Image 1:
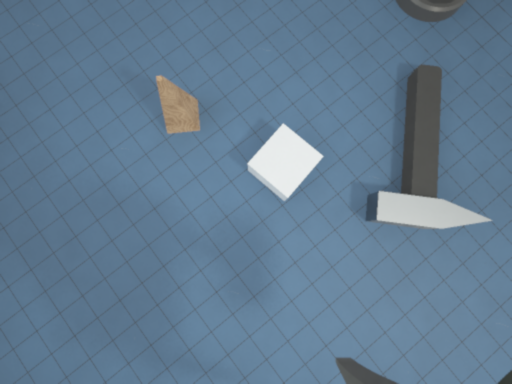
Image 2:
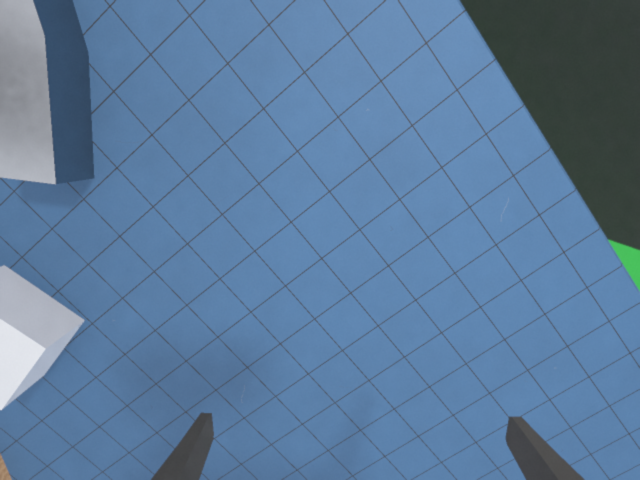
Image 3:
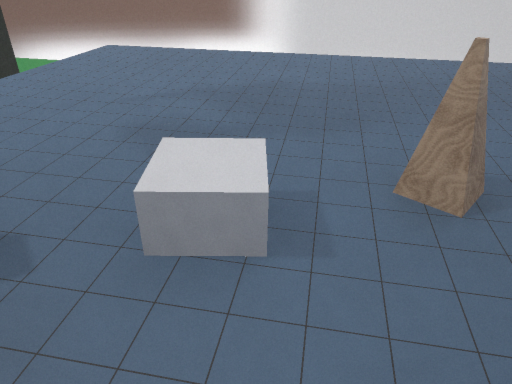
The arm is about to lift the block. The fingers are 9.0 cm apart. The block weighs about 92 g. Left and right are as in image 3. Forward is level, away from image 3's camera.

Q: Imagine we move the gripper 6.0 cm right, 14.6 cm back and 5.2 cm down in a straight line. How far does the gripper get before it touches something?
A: All the way
